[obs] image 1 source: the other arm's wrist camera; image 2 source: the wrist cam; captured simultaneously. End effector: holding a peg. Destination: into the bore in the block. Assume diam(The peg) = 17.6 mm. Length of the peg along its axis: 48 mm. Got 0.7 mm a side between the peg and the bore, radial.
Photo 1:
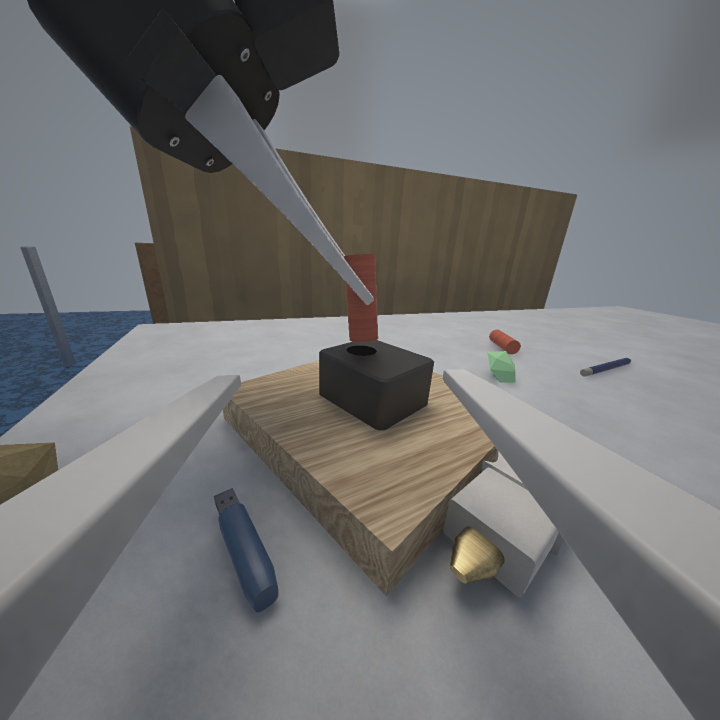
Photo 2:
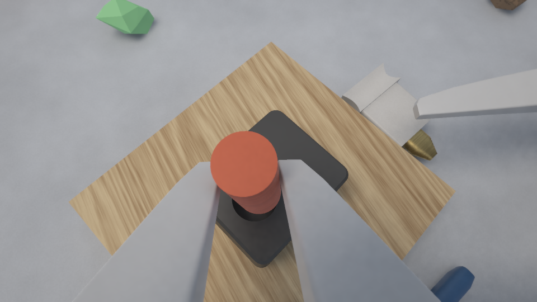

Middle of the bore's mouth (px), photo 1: (361, 350)
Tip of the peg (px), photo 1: (363, 339)
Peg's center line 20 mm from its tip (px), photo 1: (362, 305)
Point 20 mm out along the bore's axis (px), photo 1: (363, 318)
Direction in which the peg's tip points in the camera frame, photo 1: [0.06, 0.96, 0.29]
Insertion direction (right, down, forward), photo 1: [-0.05, 0.92, 0.38]
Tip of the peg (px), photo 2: (258, 191)
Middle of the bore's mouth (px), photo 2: (254, 198)
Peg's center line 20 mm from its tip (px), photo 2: (253, 182)
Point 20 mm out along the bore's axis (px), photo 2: (254, 185)
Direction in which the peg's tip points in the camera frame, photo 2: [0.06, 0.28, 0.96]
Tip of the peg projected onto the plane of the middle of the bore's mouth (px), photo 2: (258, 196)
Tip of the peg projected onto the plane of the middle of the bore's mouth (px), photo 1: (363, 351)
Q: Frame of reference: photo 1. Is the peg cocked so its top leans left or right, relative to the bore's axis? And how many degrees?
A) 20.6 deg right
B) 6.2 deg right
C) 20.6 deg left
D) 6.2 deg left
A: D
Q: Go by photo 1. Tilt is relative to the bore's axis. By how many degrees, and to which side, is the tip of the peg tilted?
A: 6.2° to the right
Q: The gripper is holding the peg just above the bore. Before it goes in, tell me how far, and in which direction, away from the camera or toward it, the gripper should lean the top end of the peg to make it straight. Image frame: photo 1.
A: 5.5 degrees, toward the camera
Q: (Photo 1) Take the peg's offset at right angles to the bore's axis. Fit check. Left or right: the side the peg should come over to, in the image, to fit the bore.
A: Left
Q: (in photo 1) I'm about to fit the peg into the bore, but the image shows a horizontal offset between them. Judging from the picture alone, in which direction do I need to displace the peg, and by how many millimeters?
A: Left, 1.0 mm.
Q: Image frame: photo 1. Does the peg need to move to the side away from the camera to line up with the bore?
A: Yes
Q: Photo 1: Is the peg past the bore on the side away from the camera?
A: No
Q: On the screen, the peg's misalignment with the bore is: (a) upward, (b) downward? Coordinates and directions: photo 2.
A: (a) upward
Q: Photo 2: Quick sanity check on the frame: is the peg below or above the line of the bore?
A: Above
